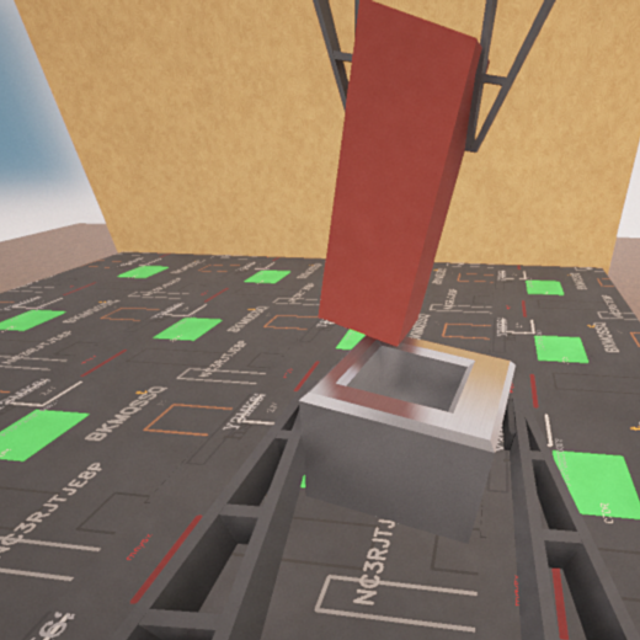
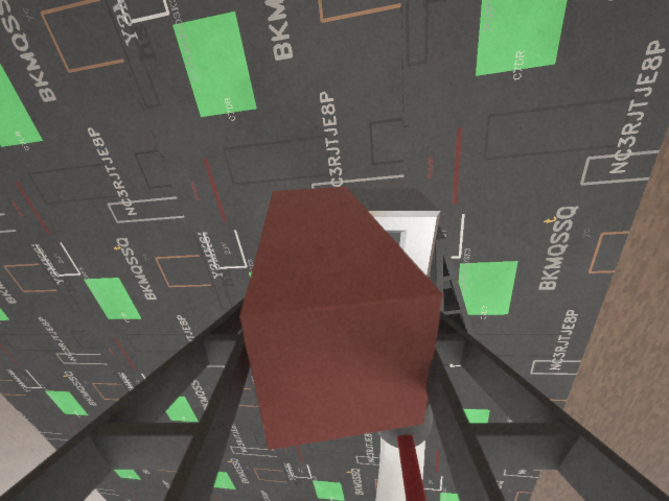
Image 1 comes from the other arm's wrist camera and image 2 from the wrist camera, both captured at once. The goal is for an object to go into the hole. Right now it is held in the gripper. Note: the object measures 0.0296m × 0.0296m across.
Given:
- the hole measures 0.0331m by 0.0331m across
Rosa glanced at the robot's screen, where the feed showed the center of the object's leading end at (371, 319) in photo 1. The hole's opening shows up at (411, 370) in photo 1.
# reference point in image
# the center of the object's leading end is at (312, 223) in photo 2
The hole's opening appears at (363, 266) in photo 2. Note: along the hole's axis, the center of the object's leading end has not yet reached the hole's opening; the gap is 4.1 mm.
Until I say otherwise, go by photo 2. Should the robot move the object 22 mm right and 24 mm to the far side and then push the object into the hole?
No. Swing the object's rear end 8° left and 2° to the far side, pivoting on its tip. Then make that move, and guide it straight in.

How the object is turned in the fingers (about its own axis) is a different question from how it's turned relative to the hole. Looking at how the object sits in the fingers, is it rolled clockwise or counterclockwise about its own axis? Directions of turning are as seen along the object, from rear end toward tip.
Counterclockwise

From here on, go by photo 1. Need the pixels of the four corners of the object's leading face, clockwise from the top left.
(317, 317), (349, 295), (417, 320), (397, 347)

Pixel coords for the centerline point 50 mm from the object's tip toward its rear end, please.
(403, 168)

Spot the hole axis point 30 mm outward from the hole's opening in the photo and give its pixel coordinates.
(422, 279)

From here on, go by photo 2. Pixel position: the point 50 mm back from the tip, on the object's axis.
(325, 282)

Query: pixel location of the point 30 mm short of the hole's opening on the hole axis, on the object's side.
(370, 305)

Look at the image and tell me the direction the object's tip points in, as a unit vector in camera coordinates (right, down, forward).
[-0.14, -0.40, 0.90]

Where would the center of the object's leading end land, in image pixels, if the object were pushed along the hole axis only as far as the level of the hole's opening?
(312, 219)

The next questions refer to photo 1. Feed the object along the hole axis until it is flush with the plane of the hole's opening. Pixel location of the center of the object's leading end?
(371, 329)
